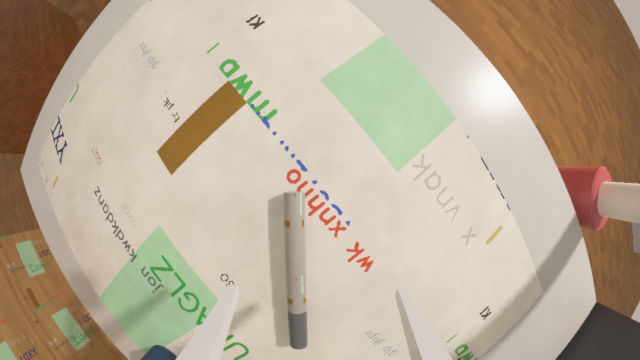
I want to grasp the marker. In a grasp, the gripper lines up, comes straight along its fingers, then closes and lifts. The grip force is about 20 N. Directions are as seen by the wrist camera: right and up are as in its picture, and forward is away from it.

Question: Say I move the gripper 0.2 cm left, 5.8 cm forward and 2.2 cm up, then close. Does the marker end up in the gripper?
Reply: No.

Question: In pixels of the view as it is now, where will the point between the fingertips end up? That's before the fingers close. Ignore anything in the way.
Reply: [315, 229]

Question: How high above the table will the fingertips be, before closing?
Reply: 2.2 cm

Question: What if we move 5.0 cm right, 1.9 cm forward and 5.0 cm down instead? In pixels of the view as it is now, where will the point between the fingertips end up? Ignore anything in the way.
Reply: [394, 340]

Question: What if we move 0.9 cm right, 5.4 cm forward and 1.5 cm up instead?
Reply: [331, 239]

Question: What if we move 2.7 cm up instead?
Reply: [317, 242]
